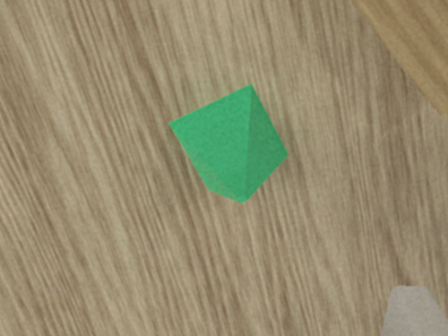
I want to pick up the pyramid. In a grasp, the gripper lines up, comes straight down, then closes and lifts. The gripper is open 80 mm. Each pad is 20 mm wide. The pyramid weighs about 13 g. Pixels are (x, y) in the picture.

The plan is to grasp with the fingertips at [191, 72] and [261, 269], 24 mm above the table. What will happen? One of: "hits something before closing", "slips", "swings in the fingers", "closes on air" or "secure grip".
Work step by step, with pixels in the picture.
Way in: clear.
The fingers overlap it by 14 mm from their tips.
Width at the pads: 14 mm
Once gripped, the pads press on it about 25° from head-on.
Weight: about 13 g
Center of mass: [232, 153], 0 mm horizontally from the middle of where it's gripped
The pads can hold that.
Answer: secure grip
